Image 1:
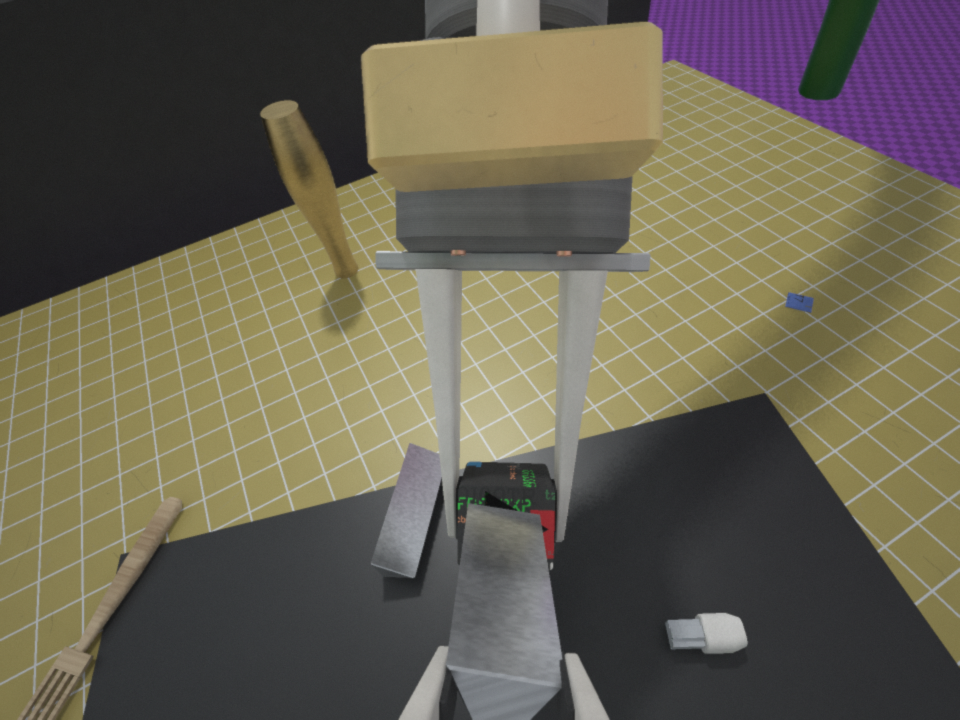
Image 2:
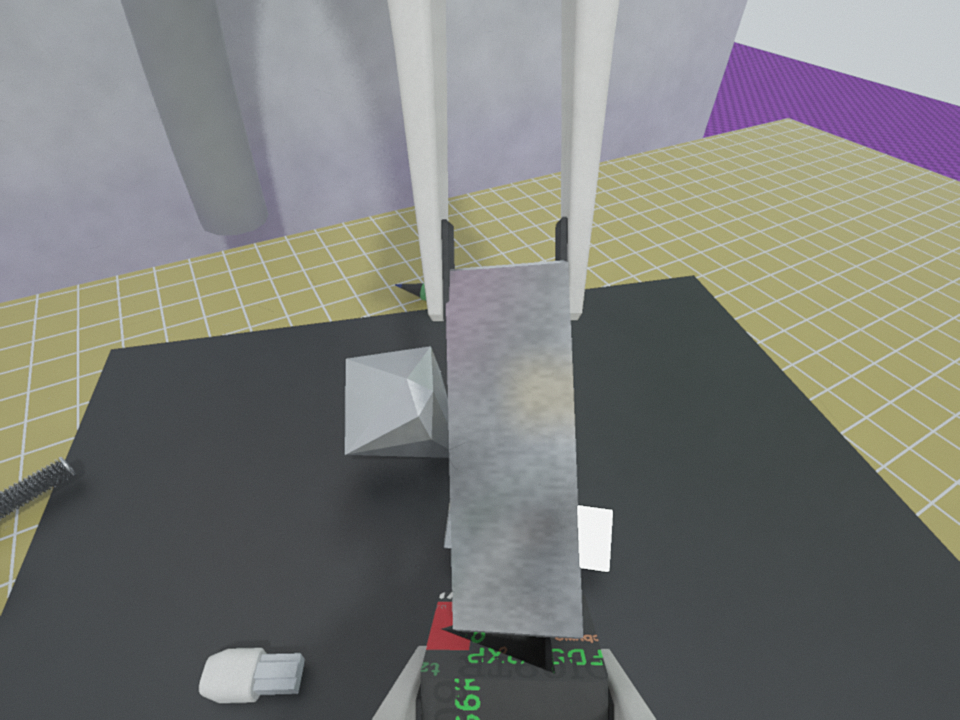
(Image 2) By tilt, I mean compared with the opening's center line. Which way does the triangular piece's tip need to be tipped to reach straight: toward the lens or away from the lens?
Away from the lens, by 7°.

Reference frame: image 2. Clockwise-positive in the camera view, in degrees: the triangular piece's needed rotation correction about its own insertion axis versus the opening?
22°

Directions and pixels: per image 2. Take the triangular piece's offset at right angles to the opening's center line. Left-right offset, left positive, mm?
-1.8 mm

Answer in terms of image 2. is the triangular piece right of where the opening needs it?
yes

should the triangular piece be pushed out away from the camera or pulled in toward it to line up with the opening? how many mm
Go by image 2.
pushed out away from the camera, 1.5 mm

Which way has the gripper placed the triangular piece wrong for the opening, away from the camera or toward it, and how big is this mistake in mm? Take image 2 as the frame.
Toward the camera, 1.5 mm.

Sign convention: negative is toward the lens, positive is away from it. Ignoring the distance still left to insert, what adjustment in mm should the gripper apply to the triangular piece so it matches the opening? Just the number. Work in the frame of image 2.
1.5
